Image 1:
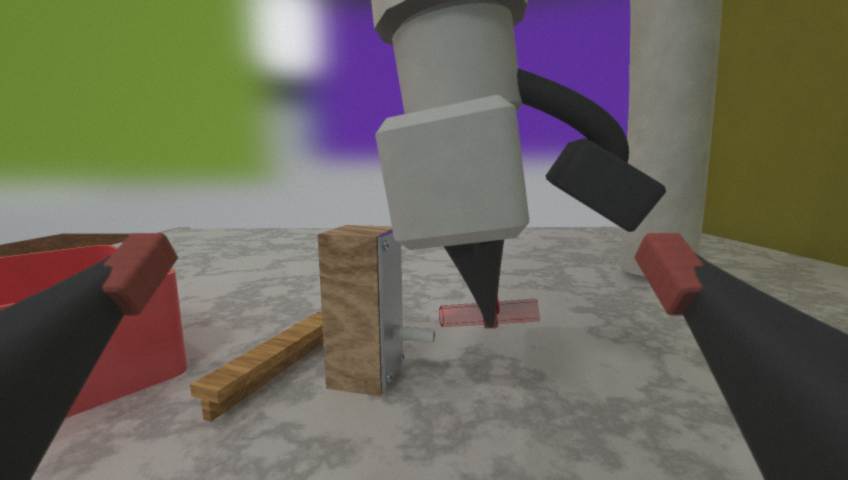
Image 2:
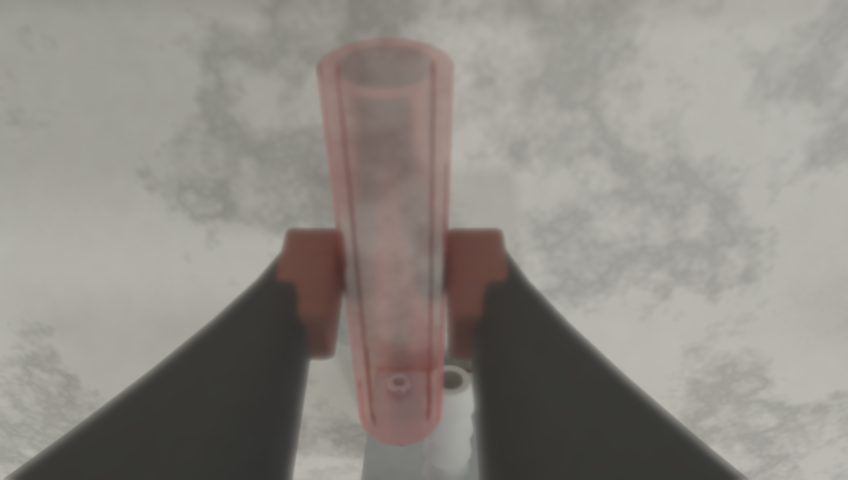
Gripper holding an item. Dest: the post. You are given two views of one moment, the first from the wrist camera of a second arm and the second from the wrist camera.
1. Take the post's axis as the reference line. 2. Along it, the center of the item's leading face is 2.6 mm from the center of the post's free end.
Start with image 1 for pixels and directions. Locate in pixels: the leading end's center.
(441, 316)
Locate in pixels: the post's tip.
(434, 336)
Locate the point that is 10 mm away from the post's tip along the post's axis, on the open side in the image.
(451, 337)
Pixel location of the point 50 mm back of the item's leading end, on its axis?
(531, 310)
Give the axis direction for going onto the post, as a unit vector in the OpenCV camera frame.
[-0.97, -0.04, 0.24]
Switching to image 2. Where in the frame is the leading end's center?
(400, 409)
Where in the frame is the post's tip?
(450, 379)
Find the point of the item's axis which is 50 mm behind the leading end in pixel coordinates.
(387, 104)
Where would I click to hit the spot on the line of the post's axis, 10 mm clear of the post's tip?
(452, 332)
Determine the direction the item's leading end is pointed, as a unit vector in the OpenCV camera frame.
[0.00, 0.75, 0.66]
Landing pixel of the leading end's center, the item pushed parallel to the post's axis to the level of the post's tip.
(400, 421)
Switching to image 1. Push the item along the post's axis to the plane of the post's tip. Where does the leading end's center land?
(436, 316)
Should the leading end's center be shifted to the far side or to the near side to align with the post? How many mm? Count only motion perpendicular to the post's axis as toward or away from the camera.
near side, 3.3 mm
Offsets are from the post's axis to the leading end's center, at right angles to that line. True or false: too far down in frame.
False
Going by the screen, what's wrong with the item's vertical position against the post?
It's high
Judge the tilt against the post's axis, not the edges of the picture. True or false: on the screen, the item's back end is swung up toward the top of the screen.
True
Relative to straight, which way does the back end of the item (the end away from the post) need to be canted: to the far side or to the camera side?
Far side
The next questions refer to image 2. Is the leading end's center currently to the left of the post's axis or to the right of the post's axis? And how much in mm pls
left, 7.6 mm
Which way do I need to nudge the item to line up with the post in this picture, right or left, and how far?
Right, 7.6 mm
